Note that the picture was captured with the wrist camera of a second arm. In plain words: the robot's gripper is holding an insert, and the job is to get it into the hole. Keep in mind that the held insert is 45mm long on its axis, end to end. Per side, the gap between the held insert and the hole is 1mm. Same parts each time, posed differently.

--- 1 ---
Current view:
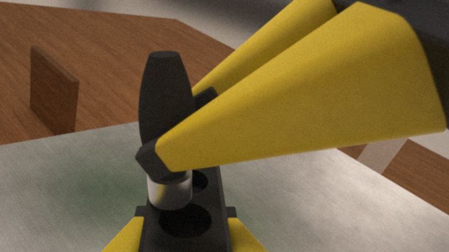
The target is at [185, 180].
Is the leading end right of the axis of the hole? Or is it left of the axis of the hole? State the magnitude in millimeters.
5 mm left

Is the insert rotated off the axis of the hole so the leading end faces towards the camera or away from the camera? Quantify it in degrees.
0 degrees
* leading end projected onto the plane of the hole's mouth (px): [170, 199]

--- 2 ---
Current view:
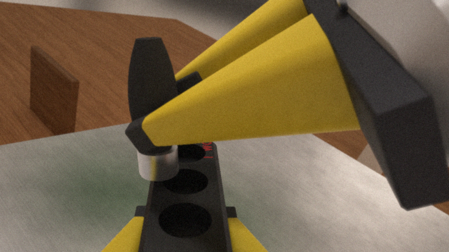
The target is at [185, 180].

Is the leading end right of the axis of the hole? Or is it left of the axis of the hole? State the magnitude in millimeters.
9 mm left

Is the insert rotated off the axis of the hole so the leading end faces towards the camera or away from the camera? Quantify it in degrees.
6 degrees towards
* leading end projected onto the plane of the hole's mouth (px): [159, 175]

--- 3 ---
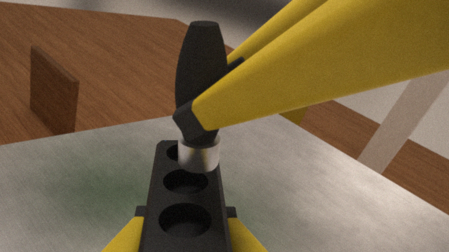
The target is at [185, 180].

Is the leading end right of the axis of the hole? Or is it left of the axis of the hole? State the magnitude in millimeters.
4 mm right

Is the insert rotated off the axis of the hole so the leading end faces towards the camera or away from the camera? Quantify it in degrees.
3 degrees away
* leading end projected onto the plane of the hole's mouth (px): [197, 178]

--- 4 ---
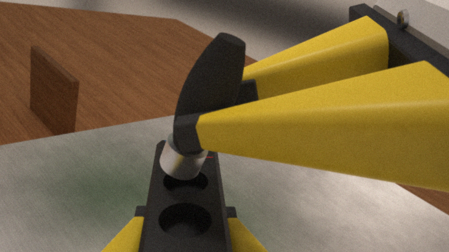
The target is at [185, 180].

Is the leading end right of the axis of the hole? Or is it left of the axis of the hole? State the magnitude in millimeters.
2 mm left

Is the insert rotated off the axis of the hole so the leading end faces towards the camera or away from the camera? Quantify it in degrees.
7 degrees away
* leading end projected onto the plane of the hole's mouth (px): [178, 181]
